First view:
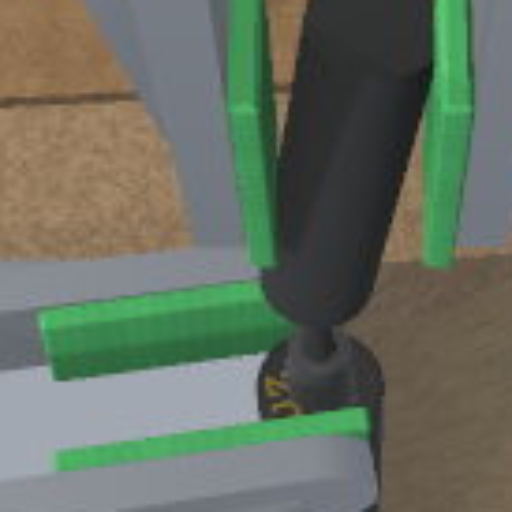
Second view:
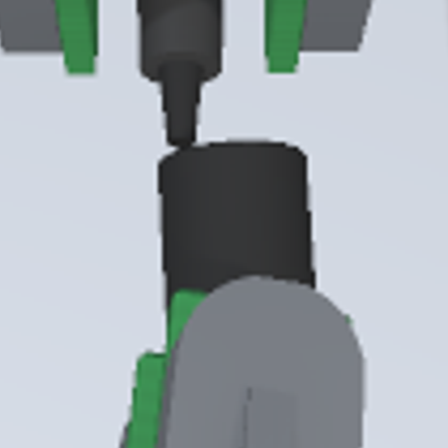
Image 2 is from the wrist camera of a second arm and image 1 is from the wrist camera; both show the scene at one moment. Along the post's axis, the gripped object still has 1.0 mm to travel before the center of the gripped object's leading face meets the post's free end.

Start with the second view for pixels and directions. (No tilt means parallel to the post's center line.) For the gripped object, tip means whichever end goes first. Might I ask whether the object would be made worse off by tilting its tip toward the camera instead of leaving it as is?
Yes
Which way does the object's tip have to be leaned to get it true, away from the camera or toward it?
Away
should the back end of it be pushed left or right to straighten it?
left
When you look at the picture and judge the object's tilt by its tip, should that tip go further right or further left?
The tip should go further right.
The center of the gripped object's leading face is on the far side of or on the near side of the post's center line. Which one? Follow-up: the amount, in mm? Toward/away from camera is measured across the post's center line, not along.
far side, 1 mm
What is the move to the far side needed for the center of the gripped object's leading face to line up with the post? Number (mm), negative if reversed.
-1
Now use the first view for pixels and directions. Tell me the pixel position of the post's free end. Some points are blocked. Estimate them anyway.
[317, 320]
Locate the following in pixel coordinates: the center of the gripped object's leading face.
[315, 280]
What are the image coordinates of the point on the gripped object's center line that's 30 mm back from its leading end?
[358, 92]
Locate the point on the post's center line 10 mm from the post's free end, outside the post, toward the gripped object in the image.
[315, 272]
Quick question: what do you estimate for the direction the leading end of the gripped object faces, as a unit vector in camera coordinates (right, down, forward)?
[-0.13, 0.56, 0.82]
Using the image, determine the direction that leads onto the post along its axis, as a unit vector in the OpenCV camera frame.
[0.01, 0.49, 0.87]
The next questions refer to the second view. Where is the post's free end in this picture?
[181, 142]
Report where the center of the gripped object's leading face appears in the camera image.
[231, 157]
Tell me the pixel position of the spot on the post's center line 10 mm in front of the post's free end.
[181, 267]
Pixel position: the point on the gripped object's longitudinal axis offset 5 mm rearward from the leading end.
[235, 221]
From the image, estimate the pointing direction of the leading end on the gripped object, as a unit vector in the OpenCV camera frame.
[-0.06, -0.96, 0.26]
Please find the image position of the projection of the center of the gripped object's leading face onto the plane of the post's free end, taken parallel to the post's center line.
[231, 145]
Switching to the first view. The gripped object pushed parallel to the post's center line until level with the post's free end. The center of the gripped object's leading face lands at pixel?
[316, 285]
